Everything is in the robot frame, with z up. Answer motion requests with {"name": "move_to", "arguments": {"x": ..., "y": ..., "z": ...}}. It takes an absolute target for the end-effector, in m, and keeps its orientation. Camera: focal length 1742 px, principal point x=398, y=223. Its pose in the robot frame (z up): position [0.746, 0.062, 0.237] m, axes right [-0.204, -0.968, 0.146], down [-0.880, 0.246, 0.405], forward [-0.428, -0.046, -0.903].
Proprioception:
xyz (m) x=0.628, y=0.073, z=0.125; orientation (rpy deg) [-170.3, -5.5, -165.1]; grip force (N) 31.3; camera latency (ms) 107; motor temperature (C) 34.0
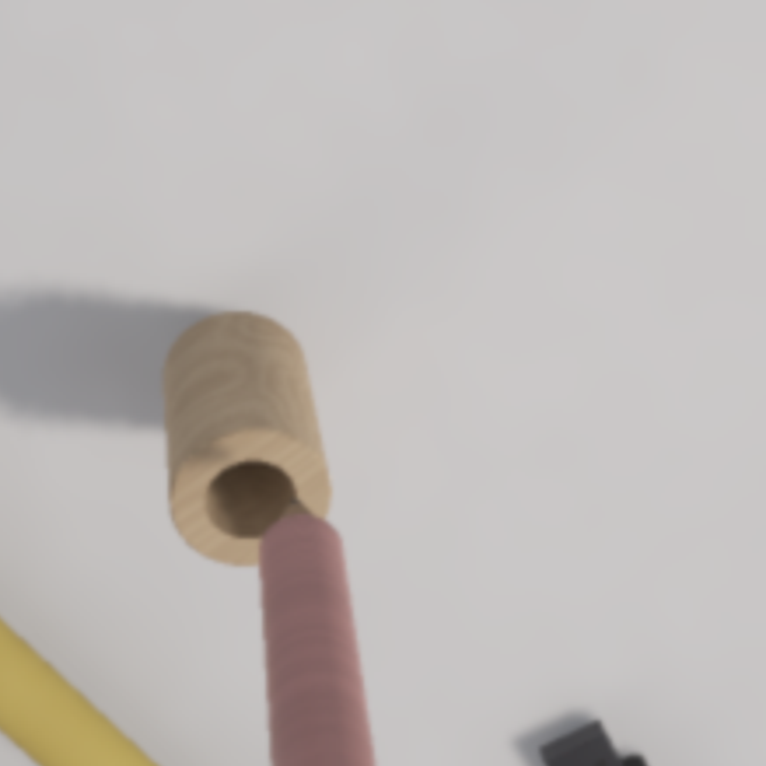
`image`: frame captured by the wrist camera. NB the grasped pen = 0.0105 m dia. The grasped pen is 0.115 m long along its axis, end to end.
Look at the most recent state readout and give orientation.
[-170.3, -5.5, -165.1]

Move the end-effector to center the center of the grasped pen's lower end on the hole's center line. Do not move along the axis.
{"name": "move_to", "arguments": {"x": 0.624, "y": 0.079, "z": 0.125}}

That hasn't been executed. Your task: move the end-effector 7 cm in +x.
{"name": "move_to", "arguments": {"x": 0.698, "y": 0.073, "z": 0.125}}
